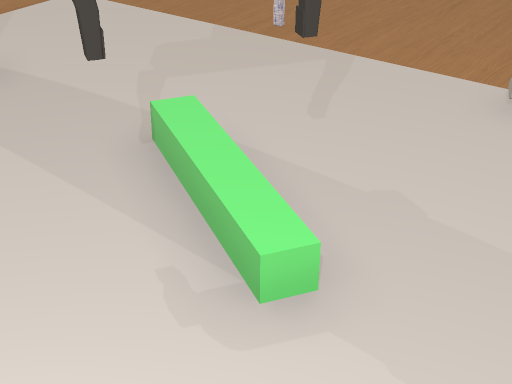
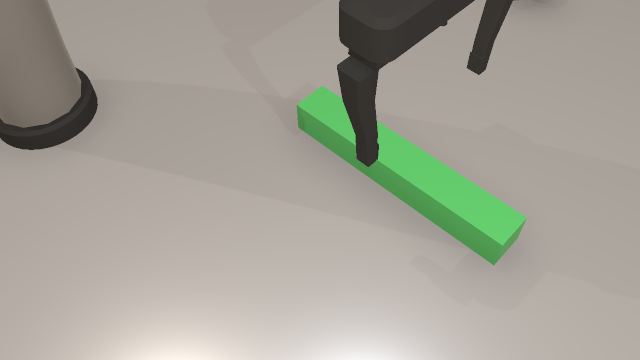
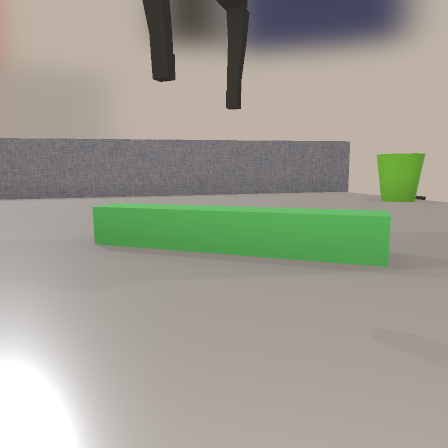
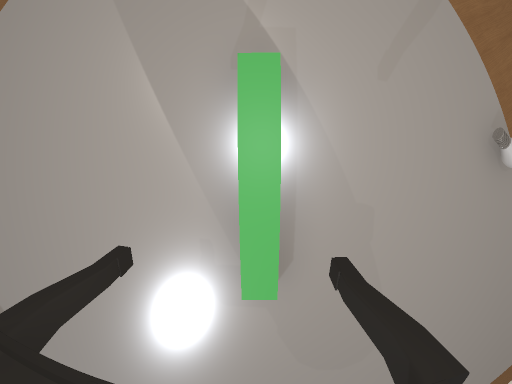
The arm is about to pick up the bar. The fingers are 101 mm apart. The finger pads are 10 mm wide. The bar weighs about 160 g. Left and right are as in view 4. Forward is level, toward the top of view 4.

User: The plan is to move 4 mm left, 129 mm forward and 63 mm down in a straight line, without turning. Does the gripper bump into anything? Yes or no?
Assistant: No
